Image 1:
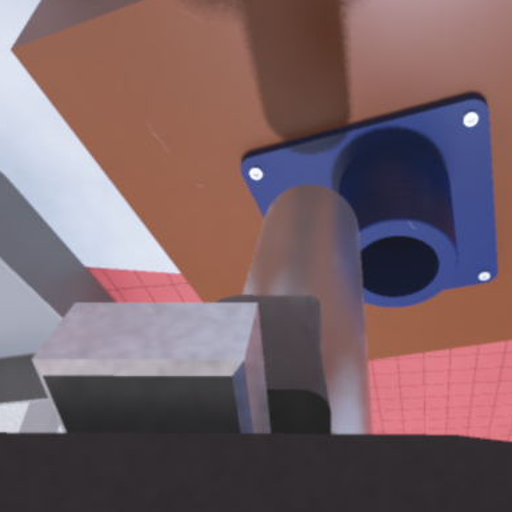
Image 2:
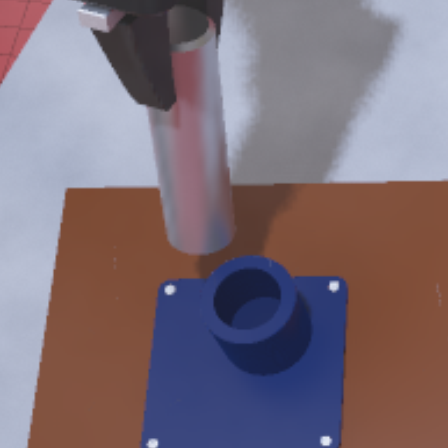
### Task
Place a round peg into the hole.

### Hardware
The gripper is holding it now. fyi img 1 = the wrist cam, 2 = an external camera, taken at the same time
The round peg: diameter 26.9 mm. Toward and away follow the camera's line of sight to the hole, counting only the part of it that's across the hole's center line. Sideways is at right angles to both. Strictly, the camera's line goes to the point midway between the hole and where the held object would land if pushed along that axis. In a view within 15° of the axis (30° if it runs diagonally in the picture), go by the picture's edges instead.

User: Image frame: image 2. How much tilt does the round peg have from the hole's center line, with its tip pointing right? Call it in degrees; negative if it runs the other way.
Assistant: -16

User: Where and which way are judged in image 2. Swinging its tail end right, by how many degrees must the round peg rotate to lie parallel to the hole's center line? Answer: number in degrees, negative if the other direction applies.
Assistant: -16

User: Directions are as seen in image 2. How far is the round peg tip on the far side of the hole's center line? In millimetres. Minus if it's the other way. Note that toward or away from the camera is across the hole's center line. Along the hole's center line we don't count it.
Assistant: 32

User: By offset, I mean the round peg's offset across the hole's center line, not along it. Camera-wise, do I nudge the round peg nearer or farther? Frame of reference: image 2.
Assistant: nearer

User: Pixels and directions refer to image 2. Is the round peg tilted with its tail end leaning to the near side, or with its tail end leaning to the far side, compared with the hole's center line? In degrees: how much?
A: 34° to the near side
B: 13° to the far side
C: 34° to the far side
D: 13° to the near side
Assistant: B
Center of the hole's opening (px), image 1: (395, 268)
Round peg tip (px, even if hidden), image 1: (311, 231)
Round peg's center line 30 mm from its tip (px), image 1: (306, 279)
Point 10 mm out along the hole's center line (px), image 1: (396, 292)
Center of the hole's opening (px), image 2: (247, 298)
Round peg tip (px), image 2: (201, 234)
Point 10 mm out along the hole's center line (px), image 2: (241, 288)
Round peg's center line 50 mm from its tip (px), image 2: (189, 137)
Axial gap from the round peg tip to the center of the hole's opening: 5 mm
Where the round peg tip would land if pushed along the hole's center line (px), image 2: (205, 241)
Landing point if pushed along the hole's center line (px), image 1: (312, 217)
